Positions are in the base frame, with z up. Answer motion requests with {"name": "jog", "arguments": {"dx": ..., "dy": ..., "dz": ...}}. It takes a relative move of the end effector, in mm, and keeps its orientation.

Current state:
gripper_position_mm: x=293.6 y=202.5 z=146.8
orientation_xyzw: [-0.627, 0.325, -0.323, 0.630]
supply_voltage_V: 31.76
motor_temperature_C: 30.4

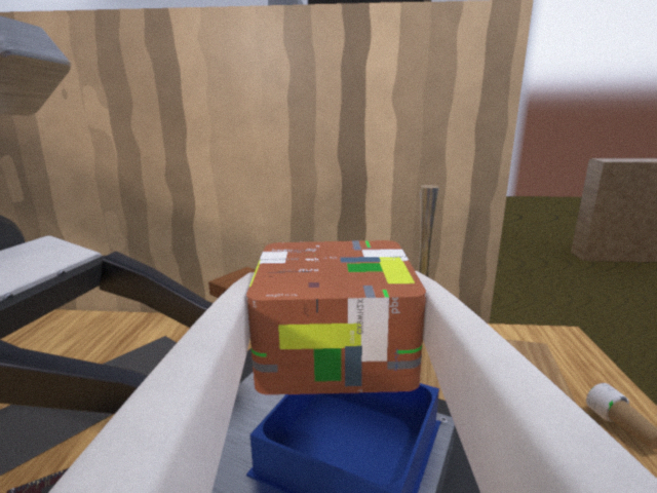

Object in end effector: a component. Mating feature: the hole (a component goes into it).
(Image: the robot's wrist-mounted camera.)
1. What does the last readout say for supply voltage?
31.76 V
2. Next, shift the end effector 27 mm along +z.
{"name": "jog", "arguments": {"dx": 0.0, "dy": 0.0, "dz": 27.0}}
